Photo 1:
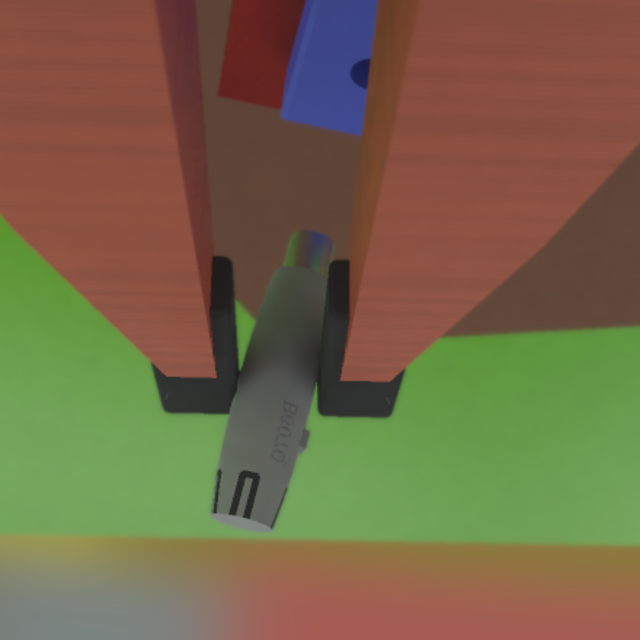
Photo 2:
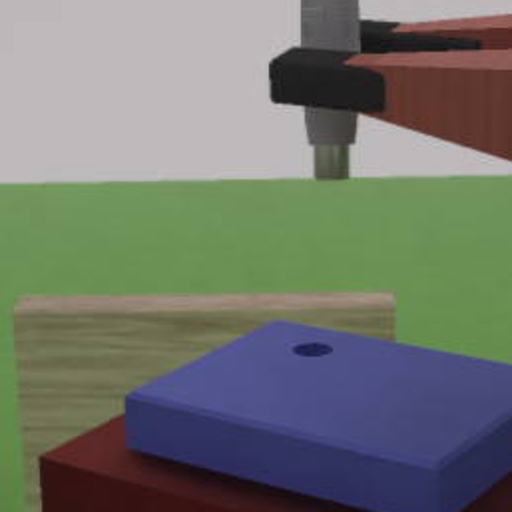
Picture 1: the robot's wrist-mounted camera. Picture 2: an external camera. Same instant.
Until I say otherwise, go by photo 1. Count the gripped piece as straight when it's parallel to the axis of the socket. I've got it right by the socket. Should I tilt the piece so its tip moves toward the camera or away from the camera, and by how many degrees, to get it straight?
Tip away from the camera, 3°
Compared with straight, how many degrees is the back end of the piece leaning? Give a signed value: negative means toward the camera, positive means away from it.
+3°
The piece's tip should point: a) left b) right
a
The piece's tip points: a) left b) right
b
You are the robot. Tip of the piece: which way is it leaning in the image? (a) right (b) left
a
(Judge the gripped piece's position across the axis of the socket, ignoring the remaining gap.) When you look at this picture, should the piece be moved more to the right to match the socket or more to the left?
right
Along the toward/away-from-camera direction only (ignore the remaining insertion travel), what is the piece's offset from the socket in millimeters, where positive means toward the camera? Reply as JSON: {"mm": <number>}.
{"mm": 2}
